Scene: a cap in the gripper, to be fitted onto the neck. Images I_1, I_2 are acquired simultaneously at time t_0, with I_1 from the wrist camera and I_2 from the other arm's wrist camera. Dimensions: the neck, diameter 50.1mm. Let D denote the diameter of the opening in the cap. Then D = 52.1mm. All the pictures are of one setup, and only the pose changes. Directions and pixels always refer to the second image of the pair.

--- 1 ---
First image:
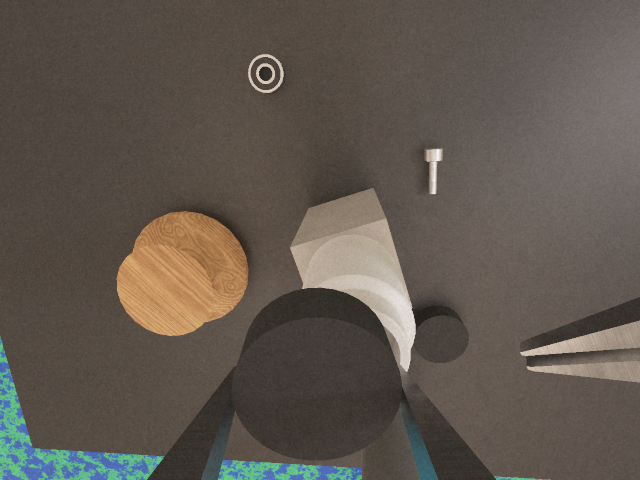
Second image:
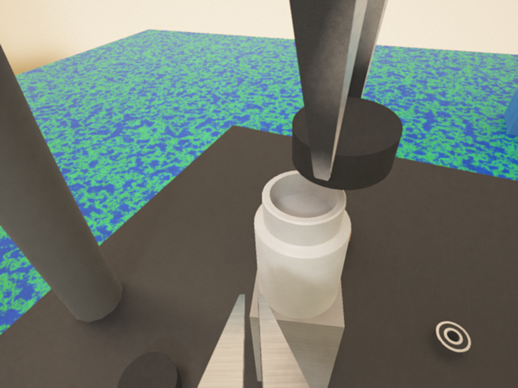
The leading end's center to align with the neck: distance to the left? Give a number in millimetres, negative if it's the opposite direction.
19
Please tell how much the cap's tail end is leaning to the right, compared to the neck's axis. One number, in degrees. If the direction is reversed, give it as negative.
-0.9
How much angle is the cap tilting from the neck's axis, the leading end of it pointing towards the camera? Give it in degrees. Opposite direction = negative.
-5.1
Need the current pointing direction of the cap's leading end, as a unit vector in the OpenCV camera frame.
[0.09, 0.71, 0.70]

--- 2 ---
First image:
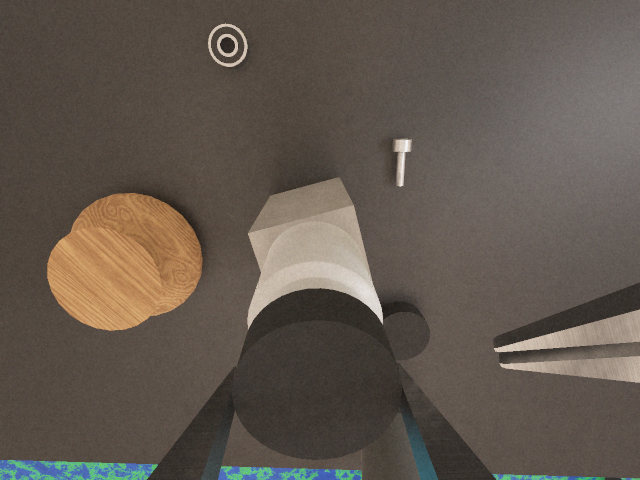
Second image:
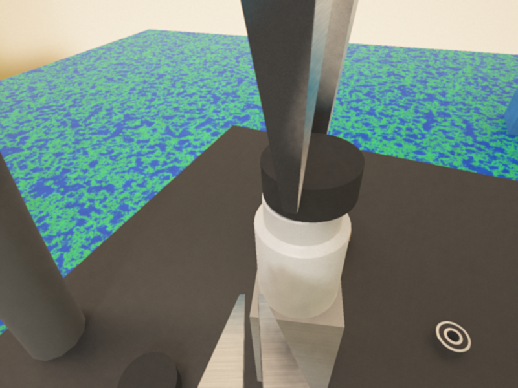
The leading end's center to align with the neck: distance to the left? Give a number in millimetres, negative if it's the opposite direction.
3
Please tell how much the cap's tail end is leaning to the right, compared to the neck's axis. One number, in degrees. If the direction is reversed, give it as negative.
-1.0
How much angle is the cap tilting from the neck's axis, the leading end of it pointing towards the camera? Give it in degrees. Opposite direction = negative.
0.3
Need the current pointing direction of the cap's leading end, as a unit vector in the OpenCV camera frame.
[0.07, 0.77, 0.63]

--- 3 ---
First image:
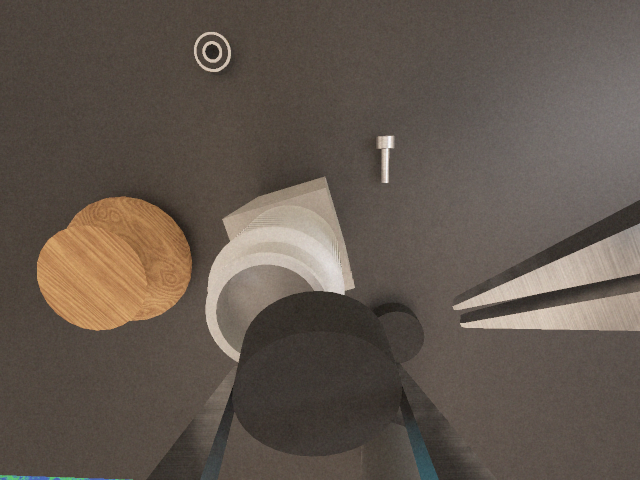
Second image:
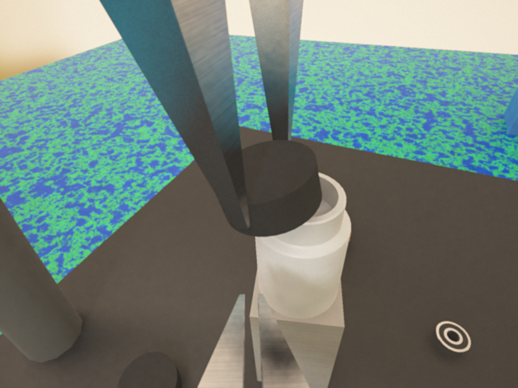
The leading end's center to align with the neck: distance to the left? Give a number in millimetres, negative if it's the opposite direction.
-18
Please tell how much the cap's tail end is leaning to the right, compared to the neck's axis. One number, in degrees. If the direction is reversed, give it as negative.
-12.1
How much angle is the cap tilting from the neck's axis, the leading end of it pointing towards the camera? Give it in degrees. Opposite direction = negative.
0.6
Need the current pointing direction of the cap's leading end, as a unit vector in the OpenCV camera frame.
[0.26, 0.76, 0.59]

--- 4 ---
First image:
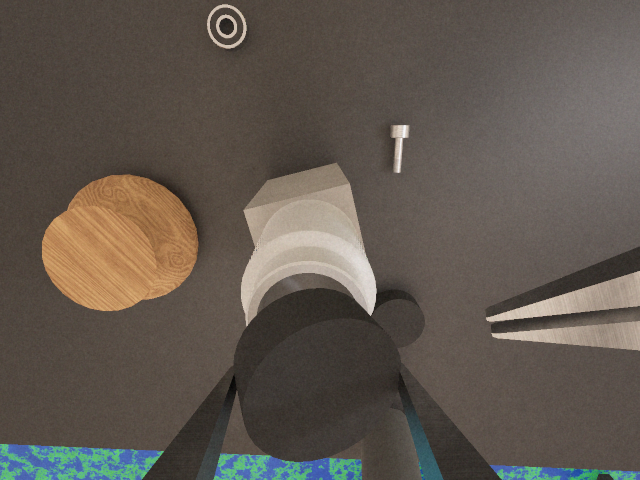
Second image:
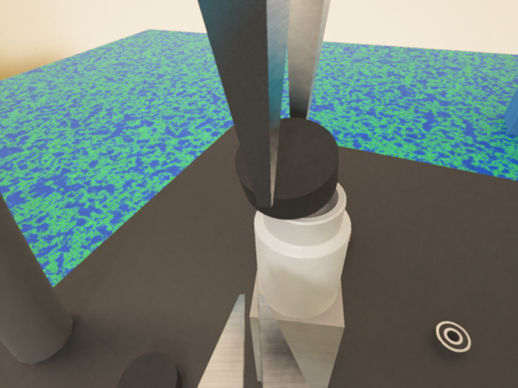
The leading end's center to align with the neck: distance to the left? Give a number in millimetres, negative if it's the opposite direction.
-9
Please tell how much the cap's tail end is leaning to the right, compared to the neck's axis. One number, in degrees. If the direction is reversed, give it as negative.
-6.1
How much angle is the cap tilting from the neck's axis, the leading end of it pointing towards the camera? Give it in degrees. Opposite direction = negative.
-17.8
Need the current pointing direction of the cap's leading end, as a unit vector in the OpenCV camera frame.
[0.20, 0.54, 0.82]

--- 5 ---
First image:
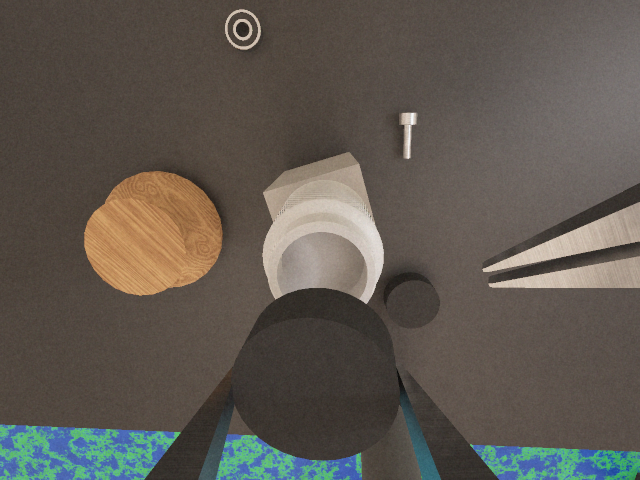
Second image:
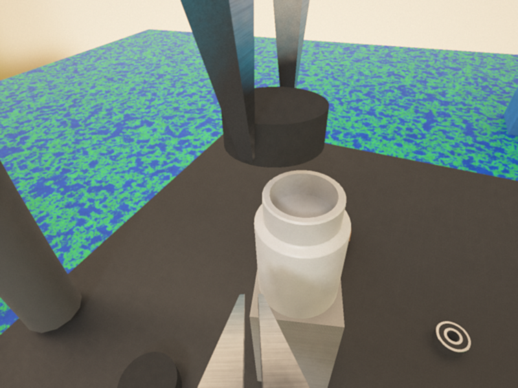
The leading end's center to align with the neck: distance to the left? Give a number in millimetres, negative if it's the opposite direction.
-18
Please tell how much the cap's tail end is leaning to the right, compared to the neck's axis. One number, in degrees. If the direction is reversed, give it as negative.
1.2
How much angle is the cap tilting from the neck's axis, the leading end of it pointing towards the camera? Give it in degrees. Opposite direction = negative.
4.5
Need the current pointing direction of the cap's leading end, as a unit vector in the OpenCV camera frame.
[0.02, 0.81, 0.58]
